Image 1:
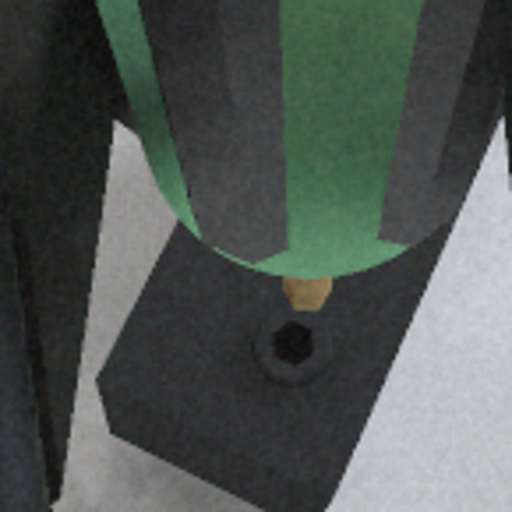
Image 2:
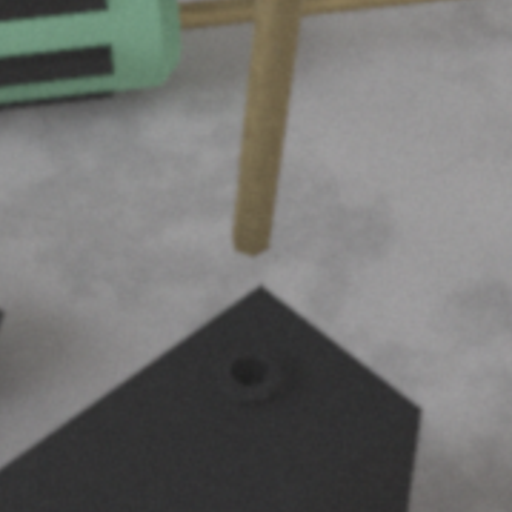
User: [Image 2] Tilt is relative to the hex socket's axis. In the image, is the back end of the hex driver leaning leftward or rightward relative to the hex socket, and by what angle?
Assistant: Rightward, 4°
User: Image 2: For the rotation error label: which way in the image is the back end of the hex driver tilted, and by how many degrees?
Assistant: Right, 4°
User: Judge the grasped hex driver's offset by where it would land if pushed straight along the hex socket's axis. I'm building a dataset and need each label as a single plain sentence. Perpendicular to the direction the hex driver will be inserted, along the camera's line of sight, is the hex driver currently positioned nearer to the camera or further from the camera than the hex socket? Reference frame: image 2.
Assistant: It is positioned nearer to the camera.
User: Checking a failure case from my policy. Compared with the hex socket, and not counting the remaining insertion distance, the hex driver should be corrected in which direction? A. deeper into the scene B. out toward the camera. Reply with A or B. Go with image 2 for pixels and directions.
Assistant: A
